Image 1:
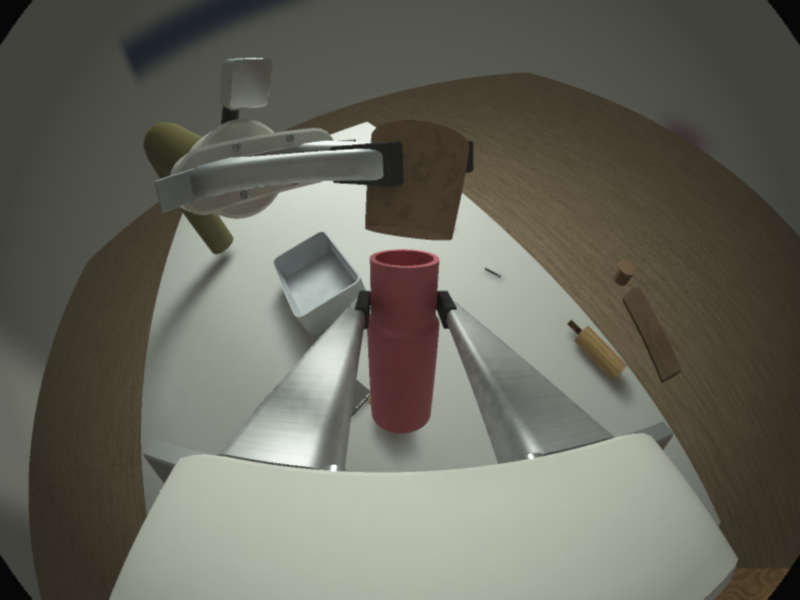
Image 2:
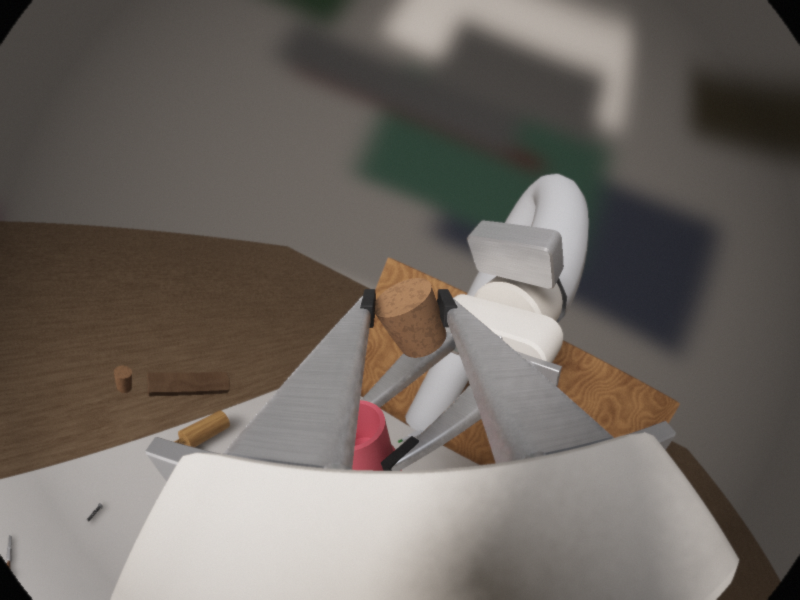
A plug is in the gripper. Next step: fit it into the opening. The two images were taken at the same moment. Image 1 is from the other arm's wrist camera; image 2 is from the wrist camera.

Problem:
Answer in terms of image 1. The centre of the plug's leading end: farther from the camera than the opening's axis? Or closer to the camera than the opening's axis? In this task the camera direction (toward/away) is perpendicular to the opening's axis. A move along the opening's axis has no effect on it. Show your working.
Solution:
Image 1: leading end at (408, 233), opening at (404, 257)
Image 2: leading end at (423, 339), opening at (350, 423)
Let g be the gap along the axis, d the offset away from image 1's camera, and s the offset to the right in image 1
s ≈ 1.3 mm
In image 1 it looks 7.0 mm out along the axis: 0.97 g + 0.26 d = 7.0
In image 2 it looks 50.6 mm across the axis (right is positive): -0.94 d - 0.34 s = 50.6
Solving: g = 21.8 mm, d = -54.3 mm
Answer: Closer
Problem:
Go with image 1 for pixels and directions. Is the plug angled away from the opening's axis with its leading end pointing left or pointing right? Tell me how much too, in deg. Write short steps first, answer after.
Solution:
Leading end at (408, 233)
20 mm back along its center line: (416, 170)
If it were straight, that would be at (409, 166)
The difference has a component of 7.0 px right
At about 3.39 px/mm, that's 7.0 / 3.39 = 2.1 mm
Its tail end leans asin(2.1 / 20) = 6° that way, so its leading end points left
Answer: Left, 6°
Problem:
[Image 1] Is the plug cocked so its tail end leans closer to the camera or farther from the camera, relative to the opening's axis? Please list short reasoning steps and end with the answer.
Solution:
If it were straight, the plug would be seen about 79° from end-on
It's seen about 96° from end-on
Its tail end leans 96 - 79 = 17° farther from the camera, so its leading end points closer to the camera
Answer: Farther
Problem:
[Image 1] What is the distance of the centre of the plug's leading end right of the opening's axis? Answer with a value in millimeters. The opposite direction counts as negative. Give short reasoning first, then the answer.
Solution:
Leading end at (408, 233), opening at (404, 257)
Gap along the axis ≈ 22.0 mm
Pushed straight in, it lands at (406, 301)
Its miss has a component of 3.1 px right
Scale that way ≈ 2.46 px/mm
Offset = 3.1 / 2.46 = 1.3 mm
Answer: 1.3
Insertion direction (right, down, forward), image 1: [-0.01, 0.92, 0.40]
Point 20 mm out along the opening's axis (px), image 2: (340, 395)
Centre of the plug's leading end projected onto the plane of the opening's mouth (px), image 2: (426, 371)
